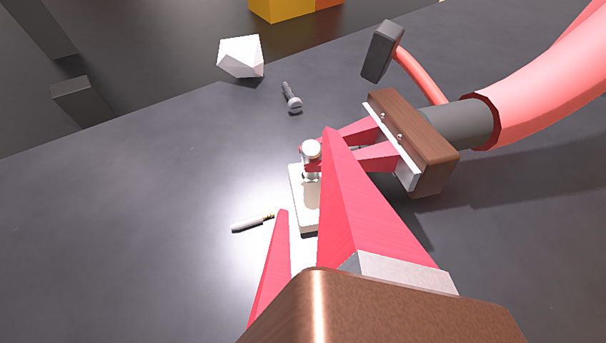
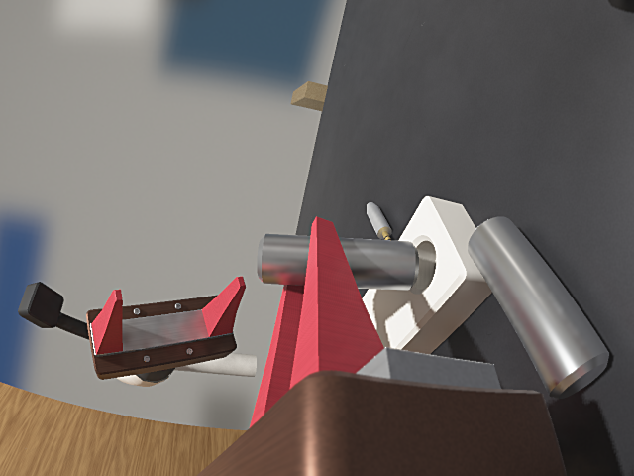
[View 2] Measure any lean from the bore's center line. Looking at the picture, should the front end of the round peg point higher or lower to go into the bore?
lower
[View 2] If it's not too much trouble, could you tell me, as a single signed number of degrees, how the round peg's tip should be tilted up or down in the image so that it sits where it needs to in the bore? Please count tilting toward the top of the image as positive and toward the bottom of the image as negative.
-5°
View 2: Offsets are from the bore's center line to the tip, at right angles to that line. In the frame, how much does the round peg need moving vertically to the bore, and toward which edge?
0.8 mm, toward the top edge
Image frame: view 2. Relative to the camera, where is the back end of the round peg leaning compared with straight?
Away from the camera
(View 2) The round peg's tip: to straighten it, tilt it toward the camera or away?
Away, by 15°.
